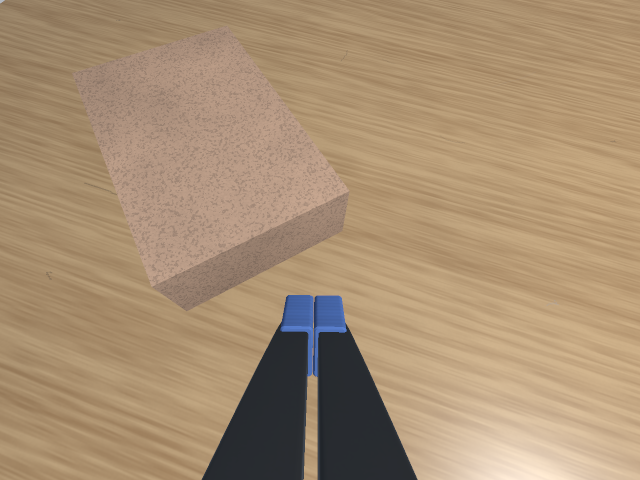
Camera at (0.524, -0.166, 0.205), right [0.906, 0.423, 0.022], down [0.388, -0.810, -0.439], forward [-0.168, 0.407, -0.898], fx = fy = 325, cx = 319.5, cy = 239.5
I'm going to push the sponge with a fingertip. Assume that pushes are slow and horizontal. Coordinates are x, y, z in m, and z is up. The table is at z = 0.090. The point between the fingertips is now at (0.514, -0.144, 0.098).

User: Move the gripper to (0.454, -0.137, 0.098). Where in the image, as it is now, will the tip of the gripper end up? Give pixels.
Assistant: (175, 229)

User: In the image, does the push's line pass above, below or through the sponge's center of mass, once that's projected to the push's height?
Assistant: Below it

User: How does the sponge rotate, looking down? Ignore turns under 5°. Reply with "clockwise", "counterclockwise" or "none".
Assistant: clockwise

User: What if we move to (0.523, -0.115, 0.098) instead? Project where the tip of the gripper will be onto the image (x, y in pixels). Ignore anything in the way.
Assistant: (372, 254)

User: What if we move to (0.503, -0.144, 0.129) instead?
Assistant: (274, 270)
